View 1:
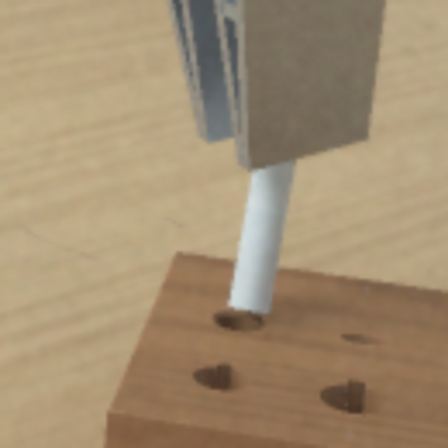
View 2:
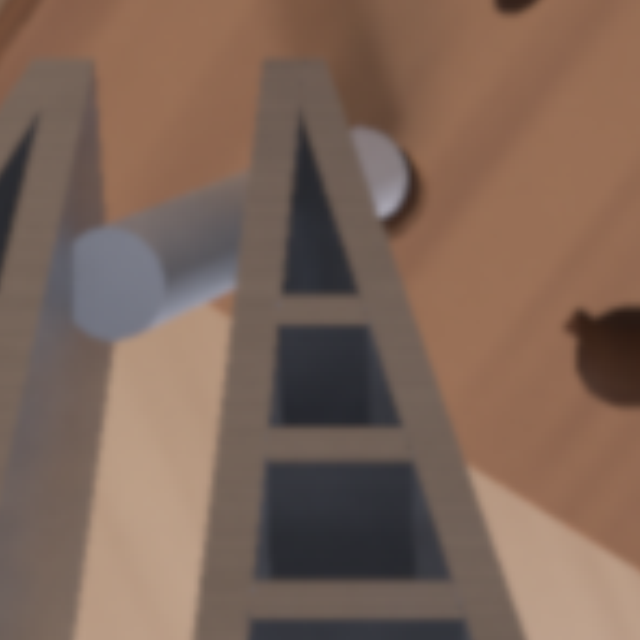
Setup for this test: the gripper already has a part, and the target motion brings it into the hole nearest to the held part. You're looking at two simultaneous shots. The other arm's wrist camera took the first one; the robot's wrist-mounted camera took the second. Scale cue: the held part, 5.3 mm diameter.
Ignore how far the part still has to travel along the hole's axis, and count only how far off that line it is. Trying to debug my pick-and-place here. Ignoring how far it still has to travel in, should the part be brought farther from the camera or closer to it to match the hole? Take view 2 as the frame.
Farther
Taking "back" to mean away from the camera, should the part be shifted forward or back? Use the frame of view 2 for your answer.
back
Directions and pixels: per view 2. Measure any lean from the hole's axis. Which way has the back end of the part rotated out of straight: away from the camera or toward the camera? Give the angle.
Toward the camera, 13.9°
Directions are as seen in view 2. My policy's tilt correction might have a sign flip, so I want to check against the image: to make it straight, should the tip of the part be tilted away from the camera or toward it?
The tip should be tilted toward the camera.
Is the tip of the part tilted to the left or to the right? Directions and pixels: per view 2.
The tip is tilted to the right.
